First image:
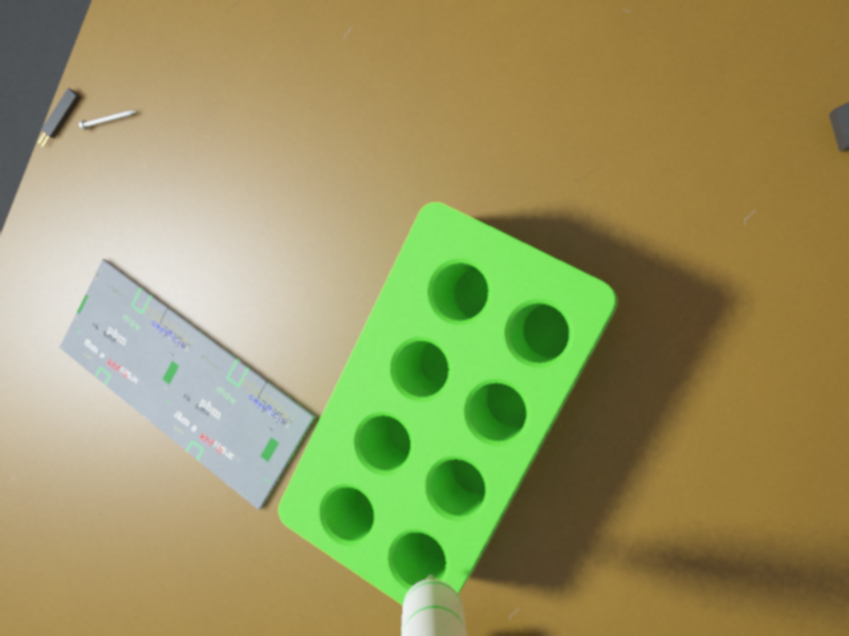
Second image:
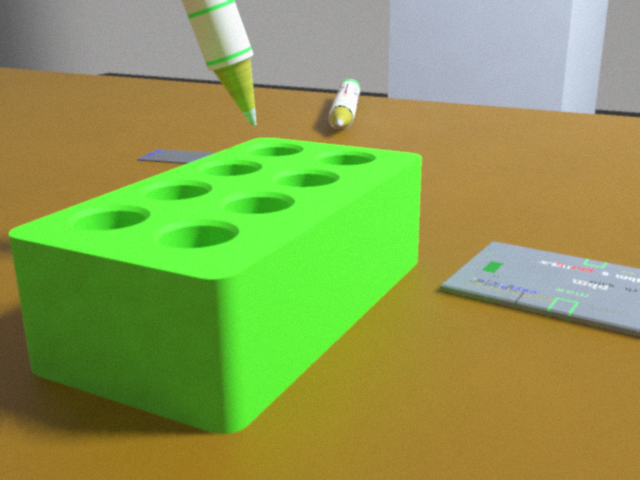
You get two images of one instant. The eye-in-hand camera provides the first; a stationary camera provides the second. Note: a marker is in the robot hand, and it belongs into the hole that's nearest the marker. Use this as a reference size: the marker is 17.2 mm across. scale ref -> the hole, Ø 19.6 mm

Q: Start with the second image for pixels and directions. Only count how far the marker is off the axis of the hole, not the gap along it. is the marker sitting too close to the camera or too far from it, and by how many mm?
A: too far from the camera, 2 mm
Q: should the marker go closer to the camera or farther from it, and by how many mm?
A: closer to the camera, 2 mm
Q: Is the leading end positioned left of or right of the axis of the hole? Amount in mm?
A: Left, 7 mm
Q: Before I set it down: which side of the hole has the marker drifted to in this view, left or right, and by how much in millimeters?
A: Left, 7 millimeters
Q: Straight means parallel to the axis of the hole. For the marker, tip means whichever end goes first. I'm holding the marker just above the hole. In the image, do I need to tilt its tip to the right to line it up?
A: No
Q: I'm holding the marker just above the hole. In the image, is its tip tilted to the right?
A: Yes
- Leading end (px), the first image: (431, 577)
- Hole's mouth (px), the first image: (418, 561)
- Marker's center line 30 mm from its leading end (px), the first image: (433, 616)
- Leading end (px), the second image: (254, 125)
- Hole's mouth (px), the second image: (274, 149)
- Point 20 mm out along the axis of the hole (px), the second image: (272, 95)
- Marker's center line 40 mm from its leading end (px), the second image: (214, 19)
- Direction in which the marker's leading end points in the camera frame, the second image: [0.32, 0.88, 0.35]
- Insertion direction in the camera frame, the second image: [0.01, 0.94, 0.35]
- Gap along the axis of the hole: 9 mm
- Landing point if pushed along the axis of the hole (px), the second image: (255, 148)
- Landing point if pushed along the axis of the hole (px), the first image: (439, 567)
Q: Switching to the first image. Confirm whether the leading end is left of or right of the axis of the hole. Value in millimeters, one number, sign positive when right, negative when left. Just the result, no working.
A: 7
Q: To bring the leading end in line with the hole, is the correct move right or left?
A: Left
